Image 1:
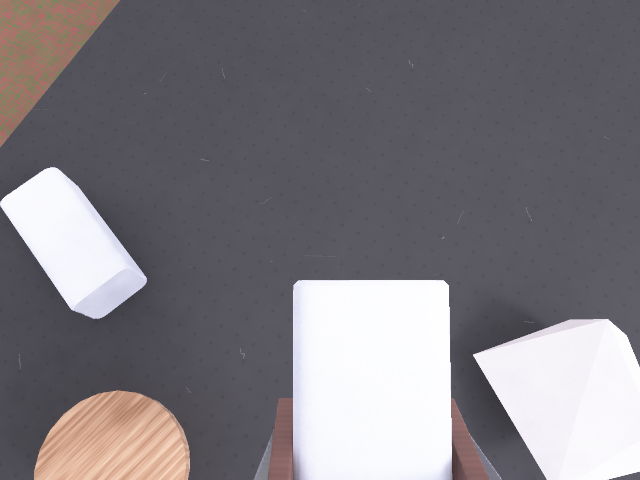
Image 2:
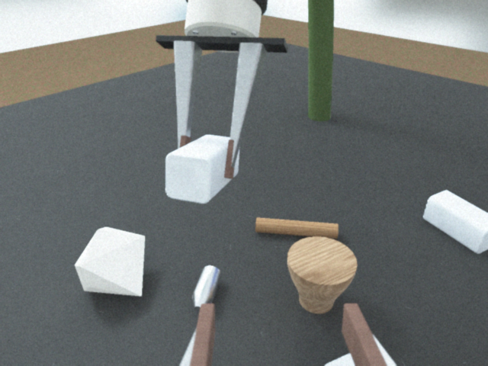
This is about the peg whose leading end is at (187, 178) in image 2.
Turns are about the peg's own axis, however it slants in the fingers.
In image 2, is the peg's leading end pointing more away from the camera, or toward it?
toward

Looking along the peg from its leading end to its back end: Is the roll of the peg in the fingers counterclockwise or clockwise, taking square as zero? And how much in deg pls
clockwise, 2 degrees
